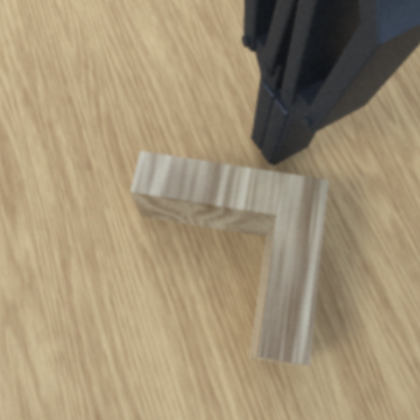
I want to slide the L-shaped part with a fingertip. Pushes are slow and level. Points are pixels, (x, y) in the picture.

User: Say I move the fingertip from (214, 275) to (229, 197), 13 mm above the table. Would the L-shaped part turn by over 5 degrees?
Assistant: Yes

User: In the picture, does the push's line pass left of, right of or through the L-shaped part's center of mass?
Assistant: Left of it

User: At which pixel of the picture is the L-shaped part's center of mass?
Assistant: (250, 236)

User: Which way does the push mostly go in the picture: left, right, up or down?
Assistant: up
